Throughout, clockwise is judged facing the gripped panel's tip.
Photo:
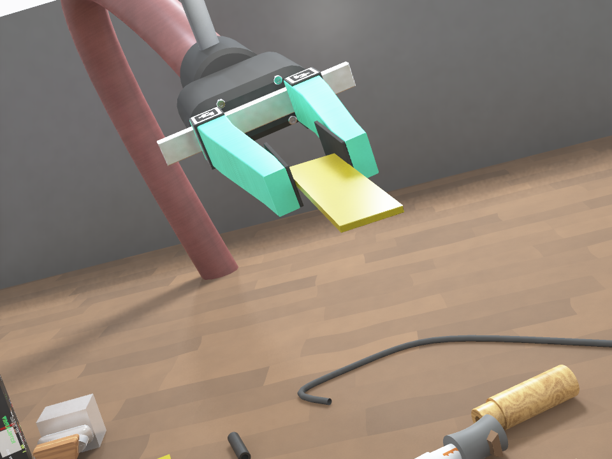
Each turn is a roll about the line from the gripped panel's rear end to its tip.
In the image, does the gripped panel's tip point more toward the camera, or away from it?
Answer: Toward
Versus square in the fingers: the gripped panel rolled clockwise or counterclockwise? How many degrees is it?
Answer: 7° clockwise
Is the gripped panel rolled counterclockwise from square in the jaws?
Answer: No
